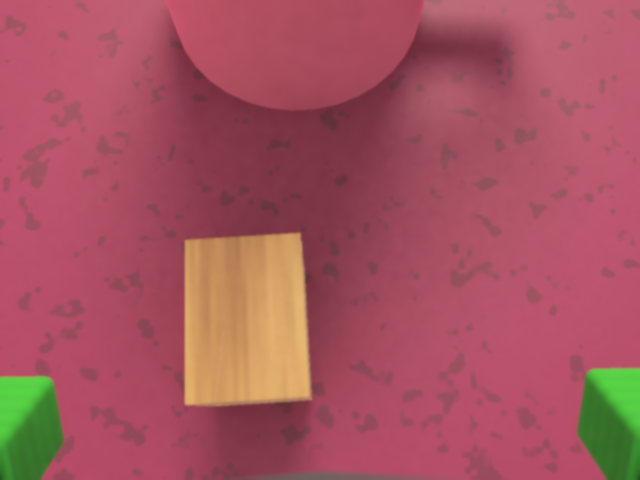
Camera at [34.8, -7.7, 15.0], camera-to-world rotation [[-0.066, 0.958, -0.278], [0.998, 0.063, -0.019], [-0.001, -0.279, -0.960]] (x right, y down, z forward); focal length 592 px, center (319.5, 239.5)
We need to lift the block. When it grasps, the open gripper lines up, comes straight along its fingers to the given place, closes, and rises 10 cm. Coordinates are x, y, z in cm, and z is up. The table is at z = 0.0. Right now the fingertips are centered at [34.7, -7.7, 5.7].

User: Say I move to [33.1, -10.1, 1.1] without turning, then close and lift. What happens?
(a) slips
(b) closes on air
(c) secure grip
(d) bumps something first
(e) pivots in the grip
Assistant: c

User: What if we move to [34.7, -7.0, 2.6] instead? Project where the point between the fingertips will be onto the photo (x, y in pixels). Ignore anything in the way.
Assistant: [353, 410]

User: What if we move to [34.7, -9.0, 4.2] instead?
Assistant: [246, 402]

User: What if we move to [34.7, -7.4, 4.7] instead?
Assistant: [337, 408]
